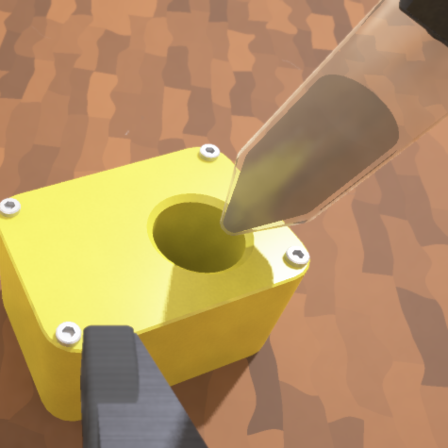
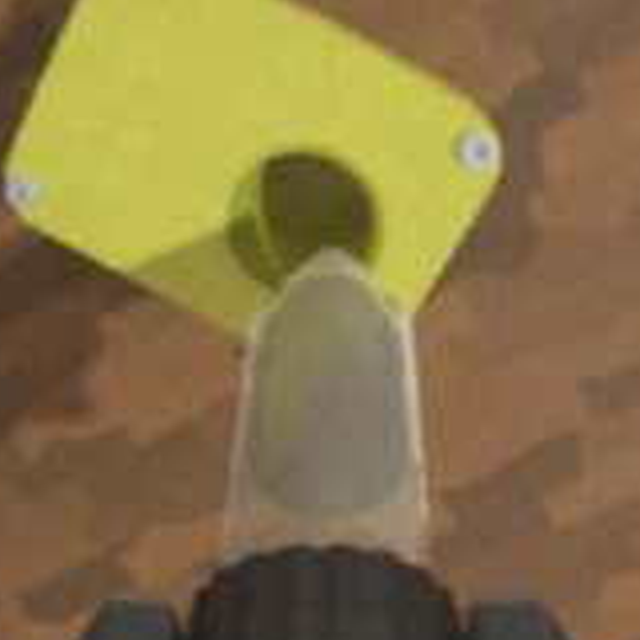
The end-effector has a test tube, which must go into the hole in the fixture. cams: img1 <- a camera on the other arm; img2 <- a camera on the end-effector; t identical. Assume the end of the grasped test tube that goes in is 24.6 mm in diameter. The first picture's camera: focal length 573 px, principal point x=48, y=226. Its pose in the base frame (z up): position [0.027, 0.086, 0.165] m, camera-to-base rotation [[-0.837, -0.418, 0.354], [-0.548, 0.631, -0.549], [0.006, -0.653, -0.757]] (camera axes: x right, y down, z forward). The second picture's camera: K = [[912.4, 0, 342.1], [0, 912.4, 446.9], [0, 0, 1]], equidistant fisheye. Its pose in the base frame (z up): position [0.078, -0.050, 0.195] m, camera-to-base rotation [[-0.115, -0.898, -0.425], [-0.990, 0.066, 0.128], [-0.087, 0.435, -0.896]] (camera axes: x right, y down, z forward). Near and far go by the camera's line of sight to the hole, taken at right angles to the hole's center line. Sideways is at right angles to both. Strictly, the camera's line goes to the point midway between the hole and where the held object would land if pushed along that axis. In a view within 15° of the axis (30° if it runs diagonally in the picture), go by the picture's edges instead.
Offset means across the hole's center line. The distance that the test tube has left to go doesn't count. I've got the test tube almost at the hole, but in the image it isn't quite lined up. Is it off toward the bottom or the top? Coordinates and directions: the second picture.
bottom
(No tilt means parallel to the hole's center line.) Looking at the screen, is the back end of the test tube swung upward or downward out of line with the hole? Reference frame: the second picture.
downward
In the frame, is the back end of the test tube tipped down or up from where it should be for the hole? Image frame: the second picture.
down
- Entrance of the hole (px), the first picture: x=199, y=231
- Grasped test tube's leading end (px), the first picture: x=229, y=226
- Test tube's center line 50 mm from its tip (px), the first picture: x=361, y=106
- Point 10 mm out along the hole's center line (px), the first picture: x=207, y=207
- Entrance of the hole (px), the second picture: x=297, y=227
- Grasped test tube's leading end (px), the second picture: x=332, y=262
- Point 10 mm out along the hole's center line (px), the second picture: x=289, y=240
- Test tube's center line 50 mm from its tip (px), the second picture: x=327, y=473
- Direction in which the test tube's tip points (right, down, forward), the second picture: [0.00, -0.70, 0.71]
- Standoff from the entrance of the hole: 1 mm
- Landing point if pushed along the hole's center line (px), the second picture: x=333, y=260
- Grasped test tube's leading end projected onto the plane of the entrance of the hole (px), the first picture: x=228, y=228
